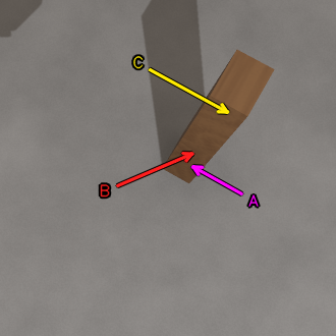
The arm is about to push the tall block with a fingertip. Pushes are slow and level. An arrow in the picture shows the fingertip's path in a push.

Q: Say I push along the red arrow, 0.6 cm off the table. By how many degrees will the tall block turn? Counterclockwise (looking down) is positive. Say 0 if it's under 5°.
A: 0
